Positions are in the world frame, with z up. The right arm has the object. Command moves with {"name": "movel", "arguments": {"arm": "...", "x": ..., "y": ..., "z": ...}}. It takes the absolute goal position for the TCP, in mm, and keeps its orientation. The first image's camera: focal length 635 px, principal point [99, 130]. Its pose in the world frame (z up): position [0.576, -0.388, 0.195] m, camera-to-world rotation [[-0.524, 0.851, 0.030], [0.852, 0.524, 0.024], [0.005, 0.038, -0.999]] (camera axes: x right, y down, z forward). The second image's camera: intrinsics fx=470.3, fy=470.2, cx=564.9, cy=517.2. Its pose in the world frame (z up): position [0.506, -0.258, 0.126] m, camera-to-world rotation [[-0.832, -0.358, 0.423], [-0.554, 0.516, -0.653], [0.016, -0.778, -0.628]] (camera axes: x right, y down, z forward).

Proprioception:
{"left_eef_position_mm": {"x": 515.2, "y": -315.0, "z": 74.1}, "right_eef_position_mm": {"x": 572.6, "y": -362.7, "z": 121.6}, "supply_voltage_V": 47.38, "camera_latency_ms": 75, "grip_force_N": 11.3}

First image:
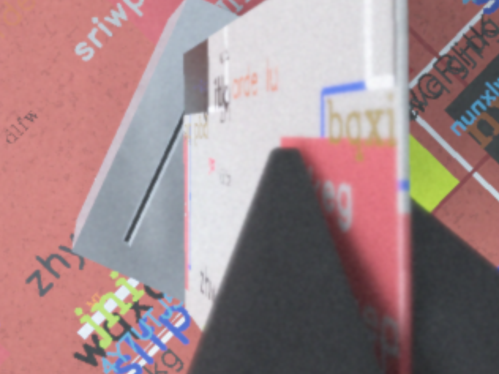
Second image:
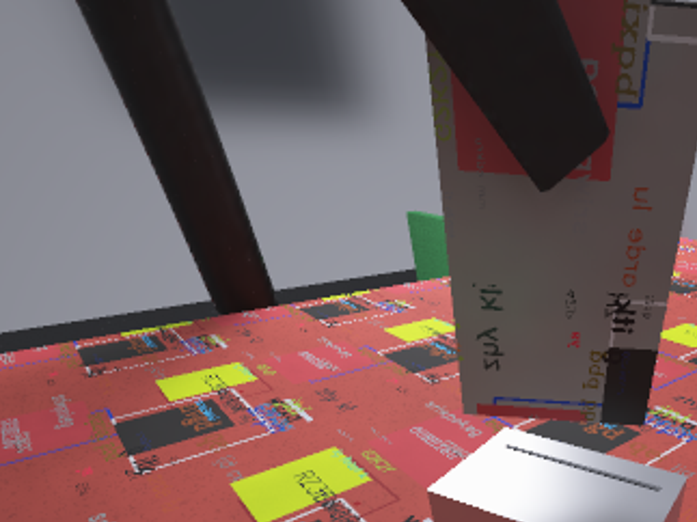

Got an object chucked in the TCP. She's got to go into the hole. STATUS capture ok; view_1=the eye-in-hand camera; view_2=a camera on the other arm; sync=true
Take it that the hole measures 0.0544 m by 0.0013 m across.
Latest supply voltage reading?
47.38 V

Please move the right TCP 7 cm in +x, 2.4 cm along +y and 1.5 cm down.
{"name": "movel", "arguments": {"arm": "right", "x": 642.6, "y": -338.7, "z": 106.6}}
